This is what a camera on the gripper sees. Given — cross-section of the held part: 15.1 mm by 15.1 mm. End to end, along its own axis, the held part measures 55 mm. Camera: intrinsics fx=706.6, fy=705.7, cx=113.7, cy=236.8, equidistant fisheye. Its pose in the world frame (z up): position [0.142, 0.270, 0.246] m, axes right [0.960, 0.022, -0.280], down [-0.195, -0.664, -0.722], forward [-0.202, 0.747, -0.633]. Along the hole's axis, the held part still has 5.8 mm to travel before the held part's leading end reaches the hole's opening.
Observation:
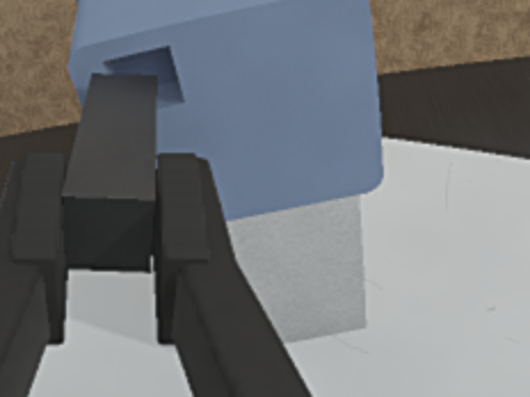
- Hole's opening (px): (144, 82)
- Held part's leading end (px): (124, 103)
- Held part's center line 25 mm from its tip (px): (118, 152)
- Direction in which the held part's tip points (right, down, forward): [0.06, -0.56, 0.82]
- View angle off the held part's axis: 24 deg
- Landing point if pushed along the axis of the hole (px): (124, 91)
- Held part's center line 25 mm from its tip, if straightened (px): (122, 166)
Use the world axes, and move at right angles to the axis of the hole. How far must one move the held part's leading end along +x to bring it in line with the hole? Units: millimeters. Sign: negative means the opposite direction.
5.4
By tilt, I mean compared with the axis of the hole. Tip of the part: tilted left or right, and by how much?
Right by 2°
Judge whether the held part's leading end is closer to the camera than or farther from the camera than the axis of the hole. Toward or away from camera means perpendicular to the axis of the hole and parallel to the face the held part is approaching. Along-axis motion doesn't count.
Farther
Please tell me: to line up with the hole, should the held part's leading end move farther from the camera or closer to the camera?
Closer
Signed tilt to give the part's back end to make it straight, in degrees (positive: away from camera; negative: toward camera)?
+7°
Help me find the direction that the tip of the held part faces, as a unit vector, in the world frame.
[0.00, 0.99, -0.13]
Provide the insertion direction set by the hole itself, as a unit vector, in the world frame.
[0.00, 1.00, 0.00]
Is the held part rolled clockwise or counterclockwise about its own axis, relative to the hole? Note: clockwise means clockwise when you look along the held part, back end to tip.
Clockwise
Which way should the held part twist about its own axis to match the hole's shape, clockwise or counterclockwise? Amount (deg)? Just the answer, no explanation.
16 deg counterclockwise
